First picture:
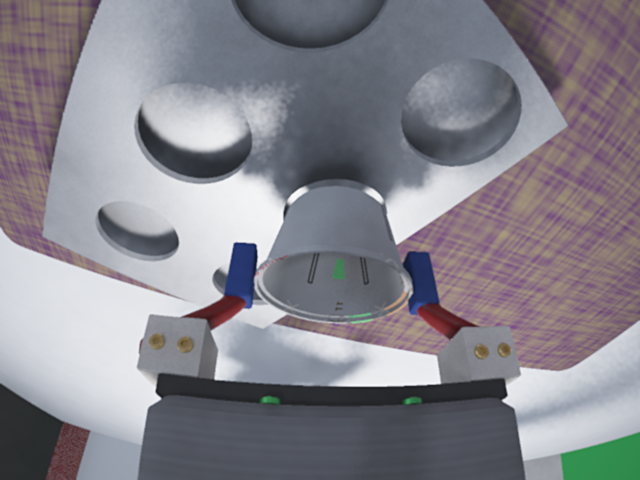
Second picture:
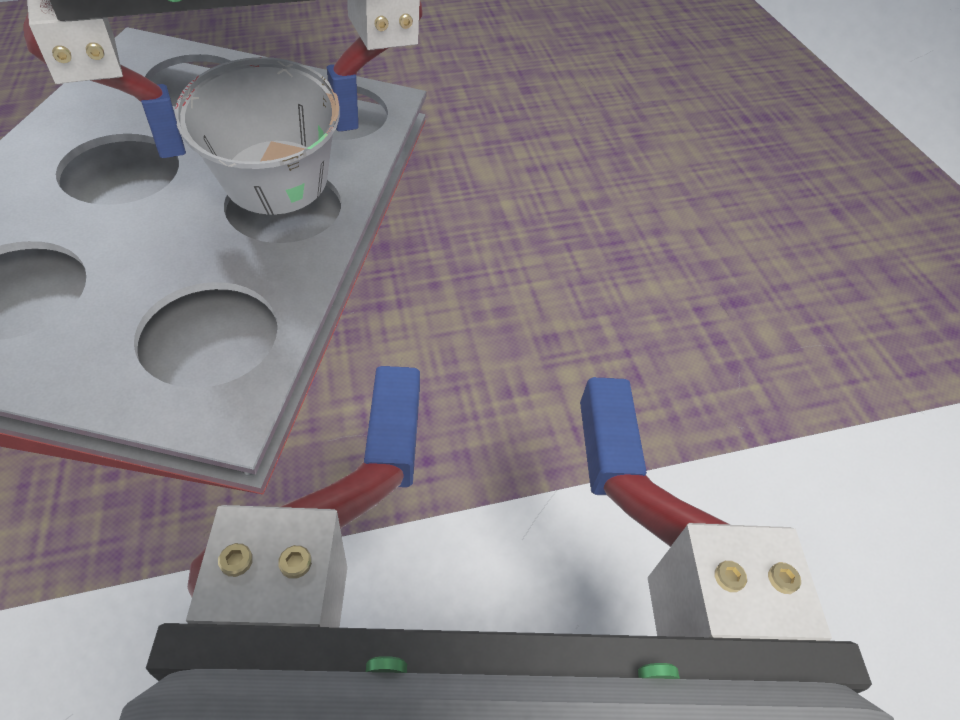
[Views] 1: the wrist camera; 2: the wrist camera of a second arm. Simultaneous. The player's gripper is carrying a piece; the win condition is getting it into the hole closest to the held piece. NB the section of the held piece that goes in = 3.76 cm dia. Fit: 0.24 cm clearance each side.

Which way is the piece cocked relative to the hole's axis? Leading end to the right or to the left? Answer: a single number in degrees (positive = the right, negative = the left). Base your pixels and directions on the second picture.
3
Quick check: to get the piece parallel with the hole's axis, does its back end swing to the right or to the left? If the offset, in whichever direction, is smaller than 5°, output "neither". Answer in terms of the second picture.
neither
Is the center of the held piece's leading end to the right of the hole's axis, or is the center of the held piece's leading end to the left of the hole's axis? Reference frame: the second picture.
Left
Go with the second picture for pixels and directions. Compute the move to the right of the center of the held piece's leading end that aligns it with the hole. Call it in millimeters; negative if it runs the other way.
1.1
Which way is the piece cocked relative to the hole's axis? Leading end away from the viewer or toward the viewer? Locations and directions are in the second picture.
Away
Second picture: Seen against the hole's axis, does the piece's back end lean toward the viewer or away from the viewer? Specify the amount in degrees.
Toward, 6°
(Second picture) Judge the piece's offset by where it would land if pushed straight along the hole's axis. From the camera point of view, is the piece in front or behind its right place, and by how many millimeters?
Behind, 6.9 mm
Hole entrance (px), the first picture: (335, 219)
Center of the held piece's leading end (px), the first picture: (337, 220)
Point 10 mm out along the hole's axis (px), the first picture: (335, 238)
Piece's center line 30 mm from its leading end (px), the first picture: (332, 292)
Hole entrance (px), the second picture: (283, 203)
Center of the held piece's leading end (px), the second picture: (275, 176)
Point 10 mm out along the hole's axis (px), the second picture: (279, 181)
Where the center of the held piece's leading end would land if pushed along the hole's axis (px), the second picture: (278, 191)
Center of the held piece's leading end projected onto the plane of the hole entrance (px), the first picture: (336, 206)
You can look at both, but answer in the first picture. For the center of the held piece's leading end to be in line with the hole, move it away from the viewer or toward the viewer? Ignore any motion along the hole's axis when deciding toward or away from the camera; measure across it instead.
Away
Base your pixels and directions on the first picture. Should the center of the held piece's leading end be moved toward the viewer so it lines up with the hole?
No
